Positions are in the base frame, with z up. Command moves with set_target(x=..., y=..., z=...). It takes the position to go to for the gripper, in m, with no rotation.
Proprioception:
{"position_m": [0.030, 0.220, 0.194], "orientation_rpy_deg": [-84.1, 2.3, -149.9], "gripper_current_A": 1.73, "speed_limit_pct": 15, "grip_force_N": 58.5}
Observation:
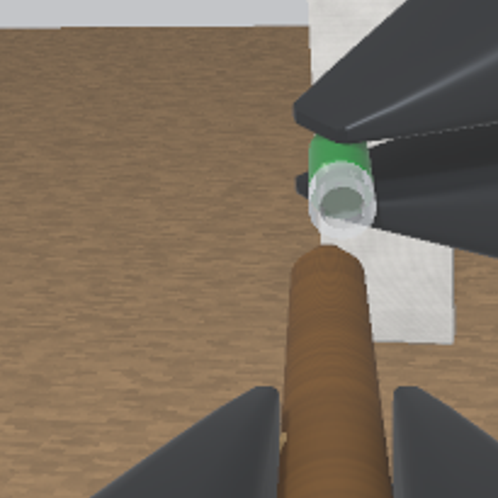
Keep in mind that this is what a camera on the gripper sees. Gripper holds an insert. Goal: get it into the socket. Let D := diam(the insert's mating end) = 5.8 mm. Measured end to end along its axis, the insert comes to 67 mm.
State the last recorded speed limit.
15%

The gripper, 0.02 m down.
set_target(x=0.030, y=0.220, z=0.174)
